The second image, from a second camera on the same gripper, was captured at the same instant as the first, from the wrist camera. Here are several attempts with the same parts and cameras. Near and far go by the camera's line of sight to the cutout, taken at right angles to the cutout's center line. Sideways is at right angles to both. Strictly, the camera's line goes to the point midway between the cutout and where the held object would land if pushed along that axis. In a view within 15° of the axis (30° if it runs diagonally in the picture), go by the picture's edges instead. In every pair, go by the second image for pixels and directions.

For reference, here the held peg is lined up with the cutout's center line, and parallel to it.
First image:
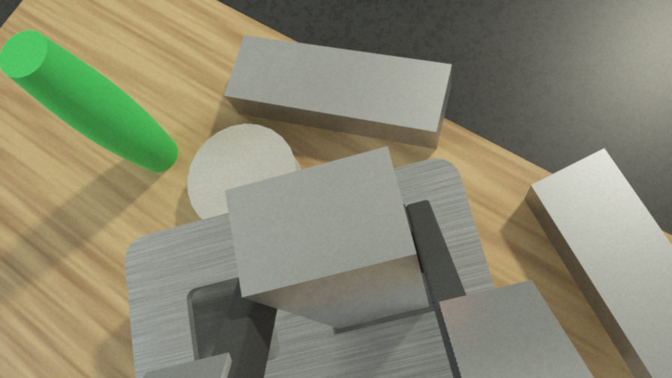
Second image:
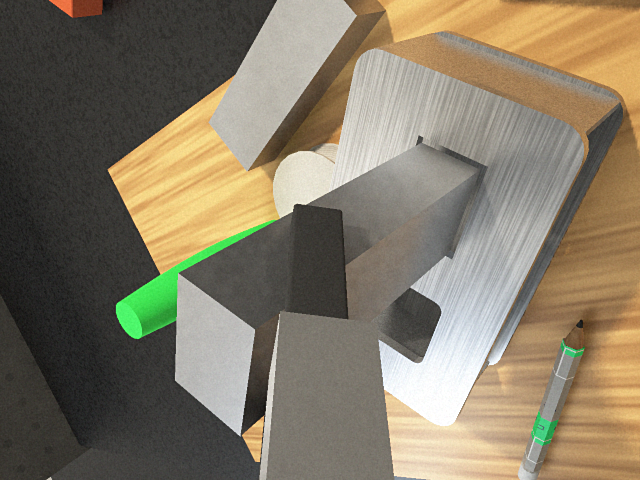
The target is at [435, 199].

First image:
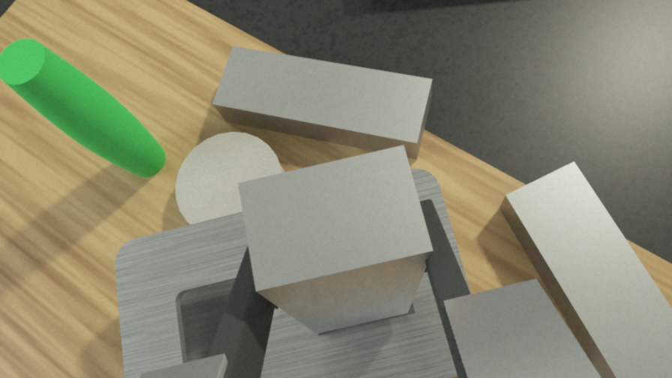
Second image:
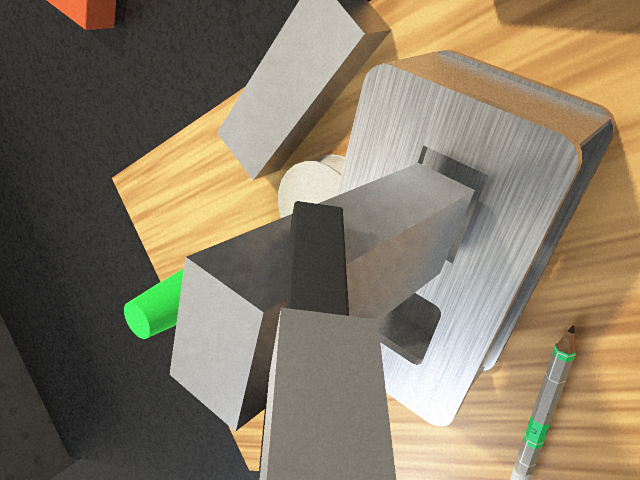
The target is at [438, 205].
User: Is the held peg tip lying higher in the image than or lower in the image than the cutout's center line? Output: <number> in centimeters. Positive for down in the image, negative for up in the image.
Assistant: 0.23
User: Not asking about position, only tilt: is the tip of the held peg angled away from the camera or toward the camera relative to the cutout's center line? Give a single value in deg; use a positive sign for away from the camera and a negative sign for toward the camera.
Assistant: 3
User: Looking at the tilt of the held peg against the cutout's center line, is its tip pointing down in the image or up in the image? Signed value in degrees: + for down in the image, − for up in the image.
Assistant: 2
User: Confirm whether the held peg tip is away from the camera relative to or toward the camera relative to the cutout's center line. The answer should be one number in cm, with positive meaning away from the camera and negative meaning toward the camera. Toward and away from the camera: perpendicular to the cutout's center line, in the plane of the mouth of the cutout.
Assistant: -0.03
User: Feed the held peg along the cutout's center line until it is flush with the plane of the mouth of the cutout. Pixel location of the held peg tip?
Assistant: [442, 210]

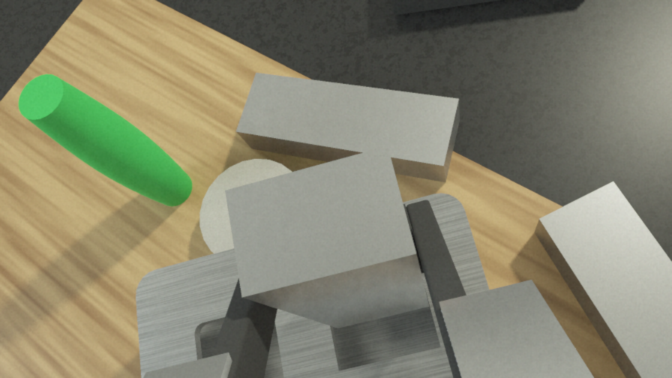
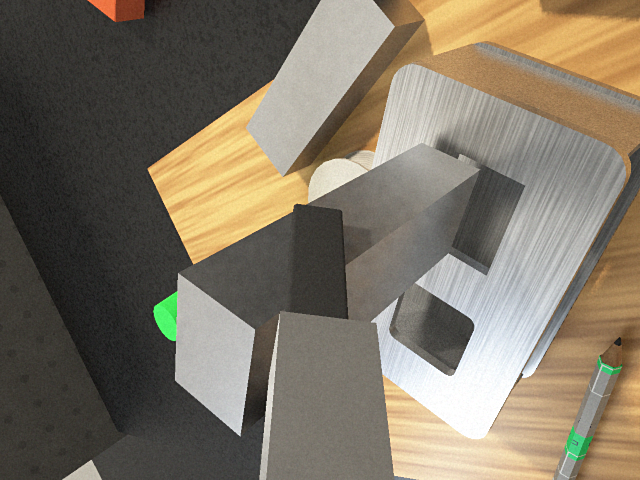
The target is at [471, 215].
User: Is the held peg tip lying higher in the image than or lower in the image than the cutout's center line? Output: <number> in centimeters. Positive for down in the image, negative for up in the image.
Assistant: -1.21
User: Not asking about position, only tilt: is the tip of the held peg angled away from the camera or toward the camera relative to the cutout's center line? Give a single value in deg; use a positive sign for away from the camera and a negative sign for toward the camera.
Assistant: 3
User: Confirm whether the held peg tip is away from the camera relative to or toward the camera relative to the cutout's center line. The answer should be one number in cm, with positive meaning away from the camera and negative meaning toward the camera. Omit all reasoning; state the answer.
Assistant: 0.50
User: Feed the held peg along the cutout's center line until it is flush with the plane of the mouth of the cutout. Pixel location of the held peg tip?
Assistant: [442, 194]

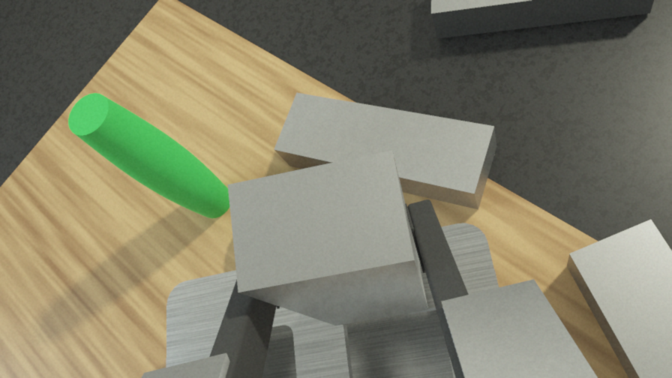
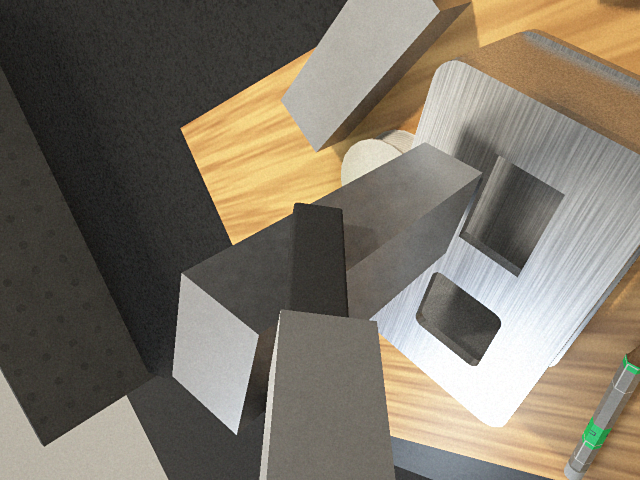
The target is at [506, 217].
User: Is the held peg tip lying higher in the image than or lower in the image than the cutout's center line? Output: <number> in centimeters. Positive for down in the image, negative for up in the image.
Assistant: -1.99
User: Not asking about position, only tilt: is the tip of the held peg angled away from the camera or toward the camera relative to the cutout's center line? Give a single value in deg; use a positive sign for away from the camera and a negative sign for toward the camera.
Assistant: 9
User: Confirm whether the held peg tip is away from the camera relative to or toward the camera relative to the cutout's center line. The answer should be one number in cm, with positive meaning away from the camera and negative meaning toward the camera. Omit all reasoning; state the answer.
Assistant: 1.12
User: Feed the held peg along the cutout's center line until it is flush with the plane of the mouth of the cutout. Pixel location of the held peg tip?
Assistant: [454, 187]

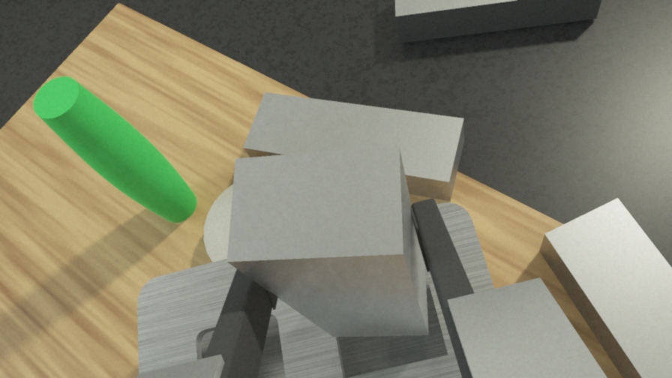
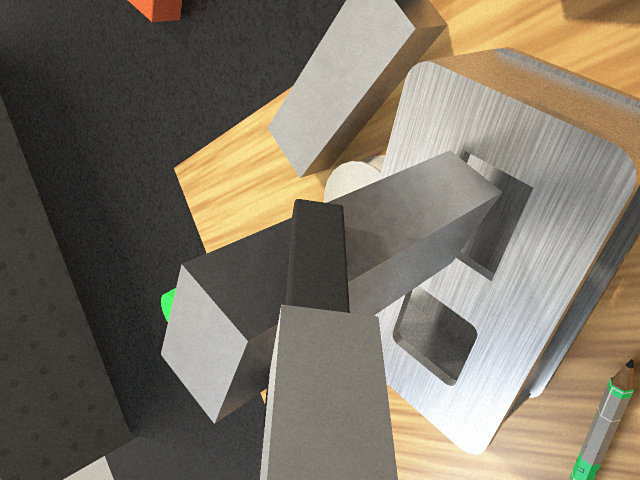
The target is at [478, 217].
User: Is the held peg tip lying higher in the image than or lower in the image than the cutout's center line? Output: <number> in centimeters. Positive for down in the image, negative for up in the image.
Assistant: -0.72
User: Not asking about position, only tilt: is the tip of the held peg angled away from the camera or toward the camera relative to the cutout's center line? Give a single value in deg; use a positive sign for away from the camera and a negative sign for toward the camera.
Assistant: 2
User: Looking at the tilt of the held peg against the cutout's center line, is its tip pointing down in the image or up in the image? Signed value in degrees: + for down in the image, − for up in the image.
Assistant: -2
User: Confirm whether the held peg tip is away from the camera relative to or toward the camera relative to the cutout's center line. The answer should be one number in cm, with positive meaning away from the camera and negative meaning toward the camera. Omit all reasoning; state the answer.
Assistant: 0.58
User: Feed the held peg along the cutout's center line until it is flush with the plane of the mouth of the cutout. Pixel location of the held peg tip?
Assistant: [457, 205]
